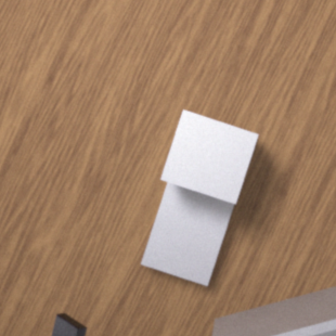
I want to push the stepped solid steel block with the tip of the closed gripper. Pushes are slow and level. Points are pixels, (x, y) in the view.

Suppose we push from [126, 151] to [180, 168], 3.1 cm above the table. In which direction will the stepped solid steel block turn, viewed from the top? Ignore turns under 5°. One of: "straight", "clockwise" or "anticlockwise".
straight

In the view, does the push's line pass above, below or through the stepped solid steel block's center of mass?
Through it

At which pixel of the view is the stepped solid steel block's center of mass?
[205, 176]

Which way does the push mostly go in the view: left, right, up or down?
right
